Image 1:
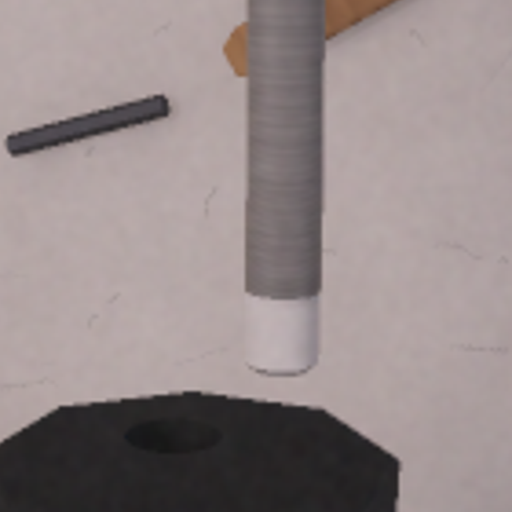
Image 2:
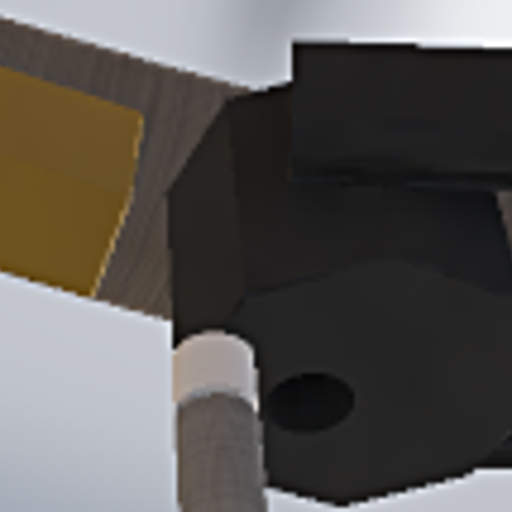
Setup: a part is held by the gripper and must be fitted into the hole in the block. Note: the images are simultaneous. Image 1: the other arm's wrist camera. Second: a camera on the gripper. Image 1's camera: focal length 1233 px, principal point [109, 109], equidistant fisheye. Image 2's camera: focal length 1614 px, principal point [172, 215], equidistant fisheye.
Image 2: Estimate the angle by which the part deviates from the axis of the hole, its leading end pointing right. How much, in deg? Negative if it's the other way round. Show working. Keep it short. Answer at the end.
Leading end at [212, 353]
10 mm back along its center line: [217, 429]
If it were straight, that would be at [217, 429]
The difference has a component of 0.0 px right
At about 10.32 px/mm, that's 0.0 / 10.32 = 0.0 mm
Its rear end leans asin(0.0 / 10) = 0° that way
Answer: 0

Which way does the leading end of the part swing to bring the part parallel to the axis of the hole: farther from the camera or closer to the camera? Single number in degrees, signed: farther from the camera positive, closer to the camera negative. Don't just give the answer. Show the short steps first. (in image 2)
If it were straight, the part would be seen about 47° from end-on
It's seen about 47° from end-on
Its rear end leans 47 - 47 = 0°
Answer: 0

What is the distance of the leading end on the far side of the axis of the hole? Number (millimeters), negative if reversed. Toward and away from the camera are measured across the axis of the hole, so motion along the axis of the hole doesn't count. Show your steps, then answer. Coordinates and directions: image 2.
Image 2: leading end at [212, 353], hole at [309, 403]
Image 1: leading end at [281, 368], hole at [173, 435]
Let g be the gap along the axis, d the offset away from image 2's camera, and s the offset to the right in image 2
s ≈ -9.6 mm
In image 2 it looks -6.2 mm out along the axis: 0.76 g + 0.65 d + 0.02 s = -6.2
In image 1 it looks 11.8 mm across the axis (right is positive): -0.99 d + 0.14 s = 11.8
Solving: g = 3.4 mm, d = -13.3 mm
Answer: -13.3
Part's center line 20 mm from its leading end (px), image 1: [284, 190]
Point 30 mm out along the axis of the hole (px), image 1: [174, 144]
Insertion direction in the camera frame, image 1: [0.01, 0.99, 0.10]
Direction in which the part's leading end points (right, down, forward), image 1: [0.01, 0.99, 0.10]
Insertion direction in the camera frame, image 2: [-0.03, -0.67, 0.74]
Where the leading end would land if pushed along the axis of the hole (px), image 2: [210, 328]
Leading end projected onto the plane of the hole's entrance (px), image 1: [280, 398]

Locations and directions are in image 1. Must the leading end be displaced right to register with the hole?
No

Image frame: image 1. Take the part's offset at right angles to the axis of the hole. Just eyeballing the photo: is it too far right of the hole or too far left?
It's too far right.
